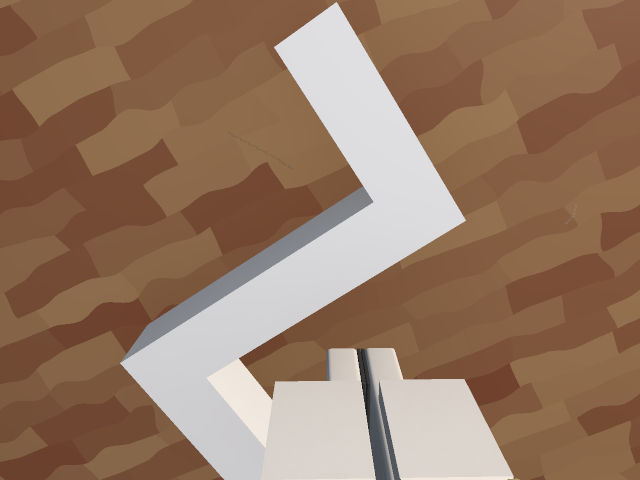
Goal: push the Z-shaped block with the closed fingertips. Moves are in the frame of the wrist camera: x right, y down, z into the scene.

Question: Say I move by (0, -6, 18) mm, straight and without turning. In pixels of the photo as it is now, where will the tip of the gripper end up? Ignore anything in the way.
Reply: (354, 346)

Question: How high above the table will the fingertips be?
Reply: -8 mm

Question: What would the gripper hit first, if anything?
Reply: The table
